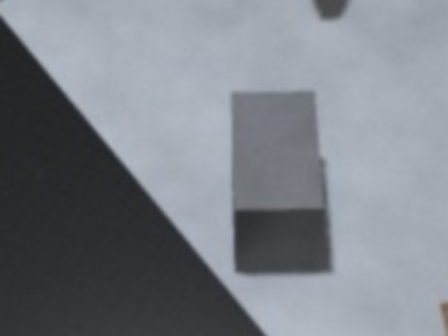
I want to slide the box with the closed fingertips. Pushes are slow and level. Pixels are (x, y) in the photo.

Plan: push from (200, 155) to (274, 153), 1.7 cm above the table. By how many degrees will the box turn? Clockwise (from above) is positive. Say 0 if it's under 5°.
31
